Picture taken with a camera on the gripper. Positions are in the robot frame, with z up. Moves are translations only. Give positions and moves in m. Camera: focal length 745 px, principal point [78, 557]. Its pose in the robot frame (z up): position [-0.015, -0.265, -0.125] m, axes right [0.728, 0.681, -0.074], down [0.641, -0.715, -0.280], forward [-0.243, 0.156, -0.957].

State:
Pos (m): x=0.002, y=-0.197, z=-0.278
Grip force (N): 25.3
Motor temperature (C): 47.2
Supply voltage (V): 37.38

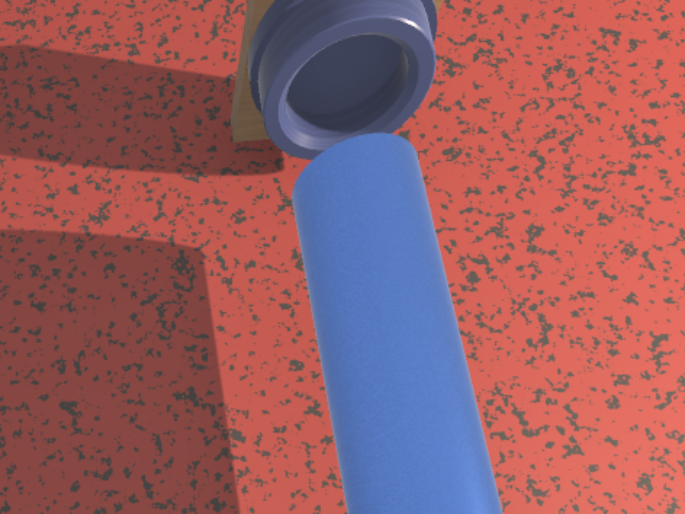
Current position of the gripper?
x=0.002, y=-0.197, z=-0.278
